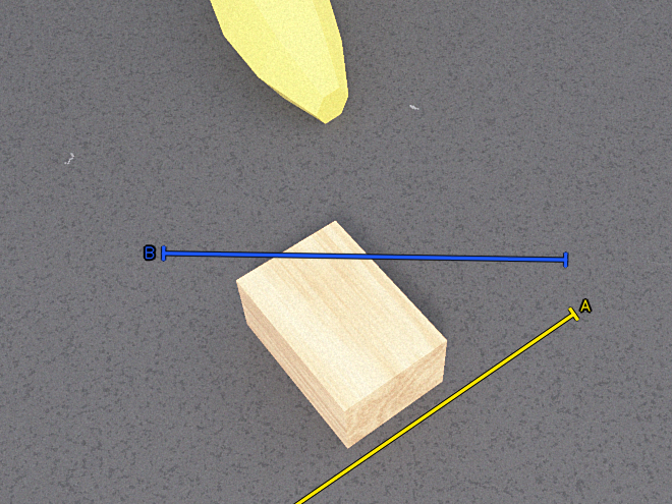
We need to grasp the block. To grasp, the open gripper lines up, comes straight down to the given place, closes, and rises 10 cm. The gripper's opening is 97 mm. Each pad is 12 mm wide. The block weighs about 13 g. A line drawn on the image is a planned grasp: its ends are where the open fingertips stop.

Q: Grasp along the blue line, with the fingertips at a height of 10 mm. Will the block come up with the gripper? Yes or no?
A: No
